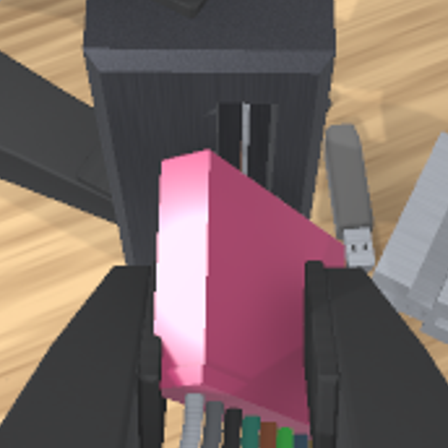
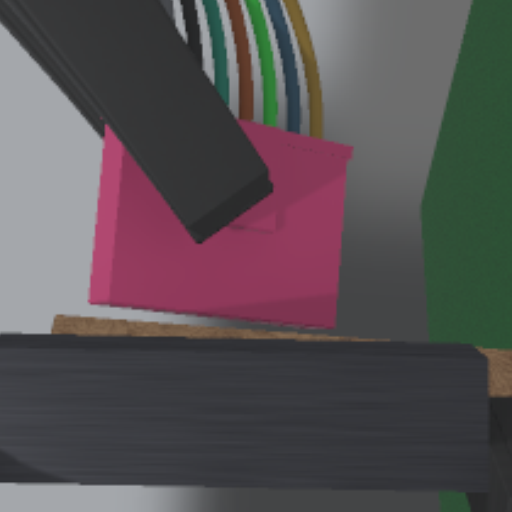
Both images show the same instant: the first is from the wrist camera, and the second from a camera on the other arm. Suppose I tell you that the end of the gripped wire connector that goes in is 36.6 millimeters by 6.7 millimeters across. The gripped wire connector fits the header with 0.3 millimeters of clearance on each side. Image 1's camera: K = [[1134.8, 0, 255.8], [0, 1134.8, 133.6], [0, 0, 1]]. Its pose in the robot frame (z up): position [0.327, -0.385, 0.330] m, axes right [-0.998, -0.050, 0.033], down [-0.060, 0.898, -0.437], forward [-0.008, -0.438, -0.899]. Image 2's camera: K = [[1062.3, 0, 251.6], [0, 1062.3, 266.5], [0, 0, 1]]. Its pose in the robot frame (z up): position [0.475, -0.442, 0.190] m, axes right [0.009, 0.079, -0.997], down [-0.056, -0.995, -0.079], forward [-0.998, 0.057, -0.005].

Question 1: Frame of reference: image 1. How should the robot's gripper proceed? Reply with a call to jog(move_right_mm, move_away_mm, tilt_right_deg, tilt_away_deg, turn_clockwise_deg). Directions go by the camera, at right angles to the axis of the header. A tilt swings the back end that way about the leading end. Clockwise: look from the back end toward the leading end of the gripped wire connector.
jog(-2.1, -1.2, 0, -3, 31)
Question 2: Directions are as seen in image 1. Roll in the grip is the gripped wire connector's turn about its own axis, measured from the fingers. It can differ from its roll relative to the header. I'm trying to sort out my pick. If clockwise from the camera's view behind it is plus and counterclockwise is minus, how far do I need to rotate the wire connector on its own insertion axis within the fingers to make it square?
30.8°
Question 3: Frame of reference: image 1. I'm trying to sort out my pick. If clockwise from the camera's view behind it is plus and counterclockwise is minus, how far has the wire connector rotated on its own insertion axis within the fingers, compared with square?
-30.8°
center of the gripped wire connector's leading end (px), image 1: (261, 204)
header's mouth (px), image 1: (244, 175)
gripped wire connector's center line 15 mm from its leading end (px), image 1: (260, 316)
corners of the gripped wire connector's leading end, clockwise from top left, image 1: (161, 159), (209, 147), (344, 243), (302, 251)
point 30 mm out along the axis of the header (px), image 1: (244, 402)
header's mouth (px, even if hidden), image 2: (207, 342)
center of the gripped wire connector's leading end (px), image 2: (216, 317)
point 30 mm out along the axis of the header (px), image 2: (213, 131)
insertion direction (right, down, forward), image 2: [-0.02, 0.99, -0.11]
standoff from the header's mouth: 3.6 mm
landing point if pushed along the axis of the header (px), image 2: (216, 343)
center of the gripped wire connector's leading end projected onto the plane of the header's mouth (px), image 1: (261, 180)
